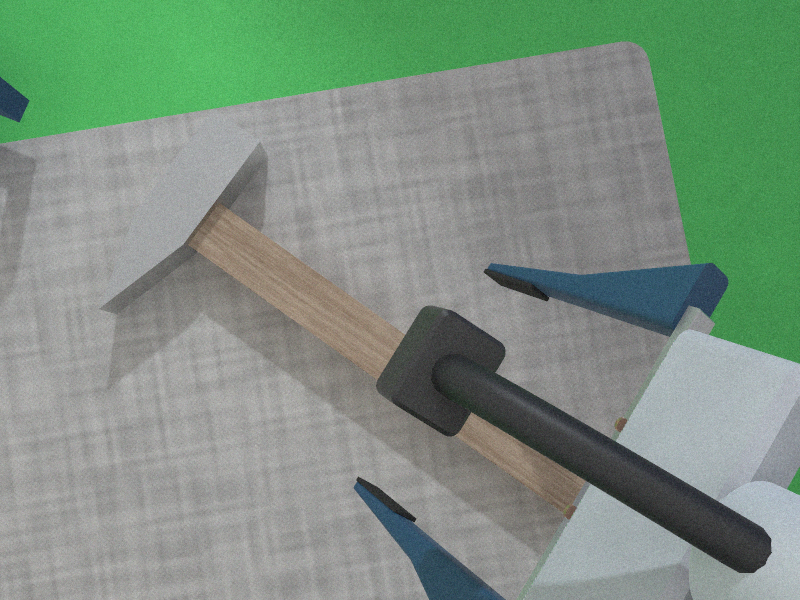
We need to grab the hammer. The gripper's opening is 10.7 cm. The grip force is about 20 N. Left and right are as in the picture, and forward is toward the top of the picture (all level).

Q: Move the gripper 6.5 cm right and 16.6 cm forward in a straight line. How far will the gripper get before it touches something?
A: All the way
